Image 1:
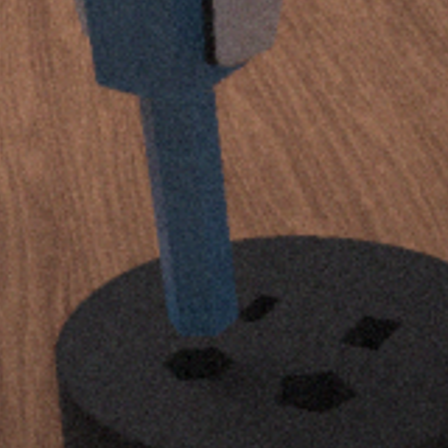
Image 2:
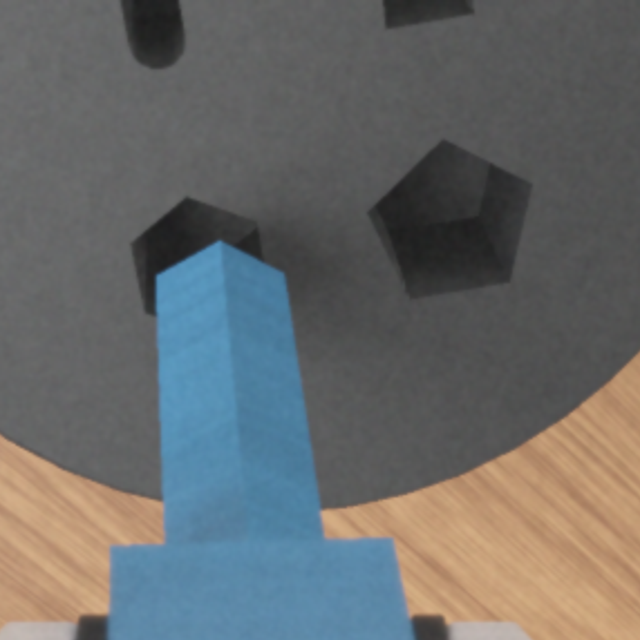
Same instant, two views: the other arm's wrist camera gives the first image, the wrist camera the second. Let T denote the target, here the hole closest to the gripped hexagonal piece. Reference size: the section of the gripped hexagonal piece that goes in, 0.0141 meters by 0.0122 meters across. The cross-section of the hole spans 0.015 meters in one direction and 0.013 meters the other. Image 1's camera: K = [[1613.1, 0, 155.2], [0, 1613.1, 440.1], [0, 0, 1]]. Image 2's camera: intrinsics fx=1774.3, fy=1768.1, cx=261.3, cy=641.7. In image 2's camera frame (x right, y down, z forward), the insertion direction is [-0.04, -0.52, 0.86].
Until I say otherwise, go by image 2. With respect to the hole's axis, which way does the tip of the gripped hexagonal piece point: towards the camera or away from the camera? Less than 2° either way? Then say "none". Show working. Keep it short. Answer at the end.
Tip at (220, 308)
50 mm back along its center line: (249, 624)
If it were straight, that would be at (235, 551)
The difference has a component of 75.9 px away from the camera
At about 11.83 px/mm, that's 75.9 / 11.83 = 6.4 mm
Its rear end leans asin(6.4 / 50) = 7° that way, so its tip points towards the camera
=> towards
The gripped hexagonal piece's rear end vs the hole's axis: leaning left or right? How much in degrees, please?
1° right
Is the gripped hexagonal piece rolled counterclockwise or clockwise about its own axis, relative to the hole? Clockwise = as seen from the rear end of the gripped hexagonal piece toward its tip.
clockwise
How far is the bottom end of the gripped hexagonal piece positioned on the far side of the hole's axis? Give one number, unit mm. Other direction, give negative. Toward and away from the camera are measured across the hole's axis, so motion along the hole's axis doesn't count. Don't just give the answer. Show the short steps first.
Image 2: tip at (220, 308), hole at (200, 267)
Image 1: tip at (203, 317), hole at (198, 363)
Let g be the gap along the axis, d the offset away from image 2's camera, and s the offset to the right in image 2
s ≈ 1.8 mm
In image 2 it looks 3.9 mm out along the axis: 0.33 g + 0.94 d - 0.01 s = 3.9
In image 1 it looks 9.1 mm out along the axis: 0.87 g - 0.39 d - 0.3 s = 9.1
Solving: g = 11.2 mm, d = 0.2 mm
=> 0.2
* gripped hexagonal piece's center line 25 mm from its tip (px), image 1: (190, 208)
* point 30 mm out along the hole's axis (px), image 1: (192, 228)
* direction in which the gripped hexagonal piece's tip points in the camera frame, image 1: [0.12, 0.78, 0.62]
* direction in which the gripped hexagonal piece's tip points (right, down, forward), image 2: [-0.06, -0.62, 0.78]
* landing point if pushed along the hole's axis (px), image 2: (218, 269)
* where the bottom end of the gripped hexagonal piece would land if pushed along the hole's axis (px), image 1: (205, 366)
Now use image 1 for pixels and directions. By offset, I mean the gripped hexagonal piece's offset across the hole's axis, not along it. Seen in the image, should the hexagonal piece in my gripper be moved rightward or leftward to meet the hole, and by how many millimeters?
Leftward, 1.3 mm
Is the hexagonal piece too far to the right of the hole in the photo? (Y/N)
Y
